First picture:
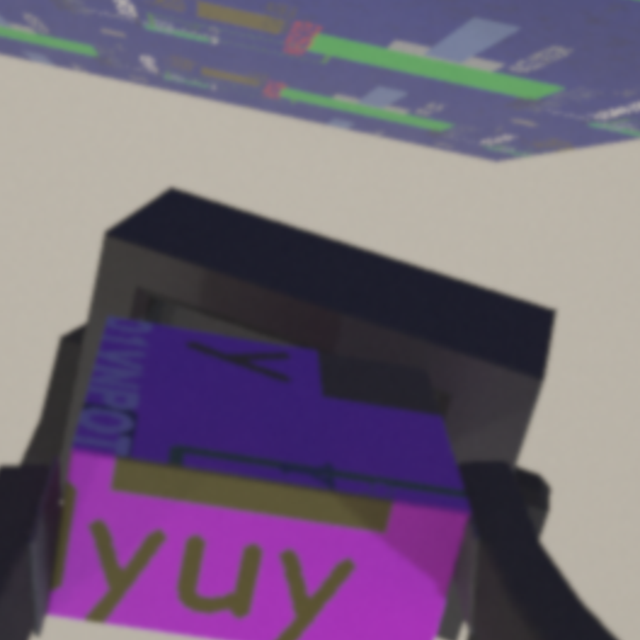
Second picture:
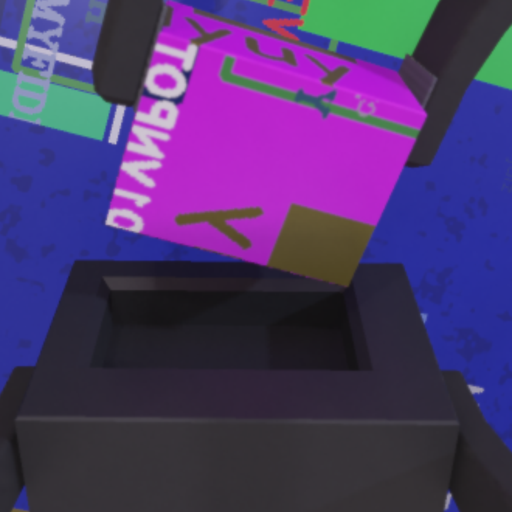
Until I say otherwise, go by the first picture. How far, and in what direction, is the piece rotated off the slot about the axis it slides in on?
2.2 degrees counterclockwise
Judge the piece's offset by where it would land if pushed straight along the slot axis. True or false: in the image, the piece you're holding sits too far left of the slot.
False
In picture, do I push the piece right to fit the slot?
No
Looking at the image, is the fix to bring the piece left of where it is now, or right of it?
The fix is to bring it left.
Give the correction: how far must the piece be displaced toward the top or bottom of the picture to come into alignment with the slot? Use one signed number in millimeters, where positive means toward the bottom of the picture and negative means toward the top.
+9 mm
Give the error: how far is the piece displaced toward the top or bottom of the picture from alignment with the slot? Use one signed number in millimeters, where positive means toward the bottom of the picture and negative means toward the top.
-9 mm
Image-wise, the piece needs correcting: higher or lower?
Lower
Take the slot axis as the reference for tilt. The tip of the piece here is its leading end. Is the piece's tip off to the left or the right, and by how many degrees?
The left, 17.1°
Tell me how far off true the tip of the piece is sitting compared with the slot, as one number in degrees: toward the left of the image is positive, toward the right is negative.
17.1°
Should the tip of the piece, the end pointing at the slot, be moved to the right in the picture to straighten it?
Yes
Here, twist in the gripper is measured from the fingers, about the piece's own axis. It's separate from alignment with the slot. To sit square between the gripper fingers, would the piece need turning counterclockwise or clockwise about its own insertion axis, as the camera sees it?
Counterclockwise
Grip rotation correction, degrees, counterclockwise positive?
+10.6°
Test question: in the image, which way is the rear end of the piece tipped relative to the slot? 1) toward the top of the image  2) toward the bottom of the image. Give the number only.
2
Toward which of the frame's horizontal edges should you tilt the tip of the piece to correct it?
Toward the bottom edge
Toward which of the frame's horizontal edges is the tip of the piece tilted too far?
Toward the top edge
